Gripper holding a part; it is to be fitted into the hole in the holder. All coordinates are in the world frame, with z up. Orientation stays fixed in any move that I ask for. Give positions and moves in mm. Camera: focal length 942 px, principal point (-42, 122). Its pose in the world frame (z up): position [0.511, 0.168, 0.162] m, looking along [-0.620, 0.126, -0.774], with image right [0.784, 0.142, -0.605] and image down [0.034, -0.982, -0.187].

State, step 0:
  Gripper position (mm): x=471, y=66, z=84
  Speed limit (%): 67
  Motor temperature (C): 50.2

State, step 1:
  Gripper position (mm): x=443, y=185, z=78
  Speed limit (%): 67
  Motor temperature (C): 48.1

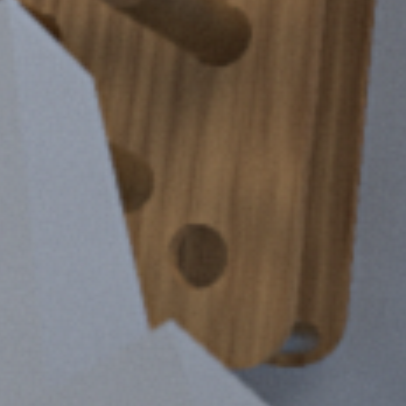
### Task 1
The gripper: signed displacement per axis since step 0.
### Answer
x=-28, y=119, z=-6
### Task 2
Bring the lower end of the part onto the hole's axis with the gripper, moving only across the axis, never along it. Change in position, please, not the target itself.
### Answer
x=9, y=-9, z=0
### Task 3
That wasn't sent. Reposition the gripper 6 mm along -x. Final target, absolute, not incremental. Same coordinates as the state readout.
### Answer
x=437, y=185, z=78
